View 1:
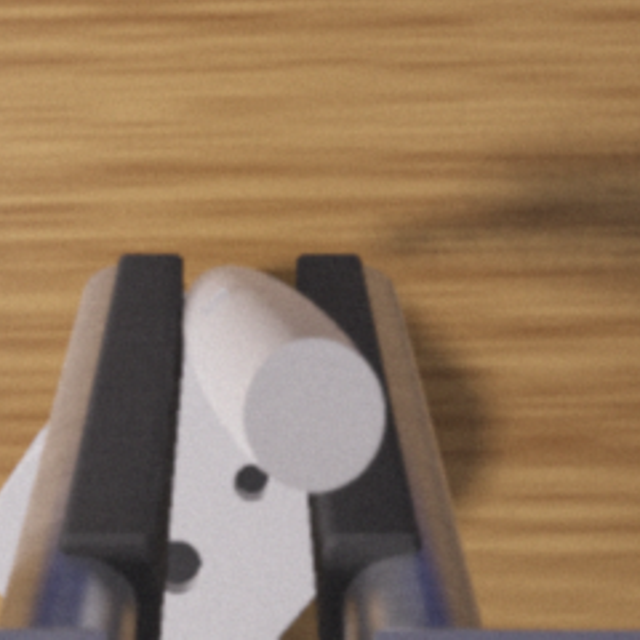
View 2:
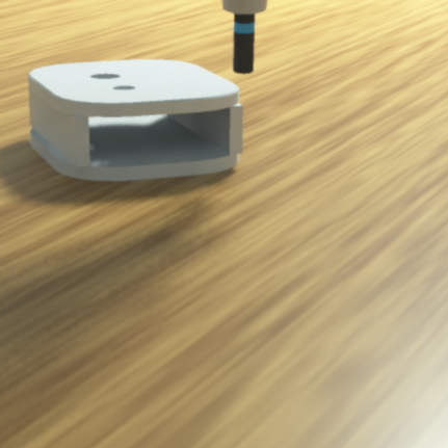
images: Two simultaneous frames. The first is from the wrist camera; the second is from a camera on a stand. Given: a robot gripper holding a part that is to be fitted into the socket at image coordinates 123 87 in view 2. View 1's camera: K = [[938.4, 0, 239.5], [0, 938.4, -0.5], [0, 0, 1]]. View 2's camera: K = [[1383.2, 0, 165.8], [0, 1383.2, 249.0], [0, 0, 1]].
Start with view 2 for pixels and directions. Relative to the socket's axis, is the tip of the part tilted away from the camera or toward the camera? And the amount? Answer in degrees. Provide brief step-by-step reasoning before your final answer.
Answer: If it were straight, the part would be seen about 80° from end-on
It's seen about 72° from end-on
Its back end leans 80 - 72 = 8° toward the camera, so its tip points away from the camera
Answer: 8 degrees away
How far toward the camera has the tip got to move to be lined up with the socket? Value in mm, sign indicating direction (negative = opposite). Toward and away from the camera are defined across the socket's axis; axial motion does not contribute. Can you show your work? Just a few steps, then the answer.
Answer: View 2: tip at x=243, y=70, socket at x=123, y=87
View 1: tip at x=212, y=293, socket at x=252, y=482
Let g be the gap along the axis, d the offset away from view 2's camera, and s the offset to the right in view 2
s ≈ 26.0 mm
In view 2 it looks 3.4 mm out along the axis: 0.98 g + 0.19 d - 0.01 s = 3.4
In view 1 it looks -5.0 mm across the axis (right is positive): -0.89 d - 0.45 s = -5.0
Solving: g = 5.2 mm, d = -7.5 mm
Answer: -7.5
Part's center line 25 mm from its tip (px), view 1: x=232, y=317
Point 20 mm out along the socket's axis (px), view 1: x=253, y=546
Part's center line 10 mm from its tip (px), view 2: x=244, y=25
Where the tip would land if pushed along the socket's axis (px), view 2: x=242, y=94
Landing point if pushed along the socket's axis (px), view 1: x=213, y=287
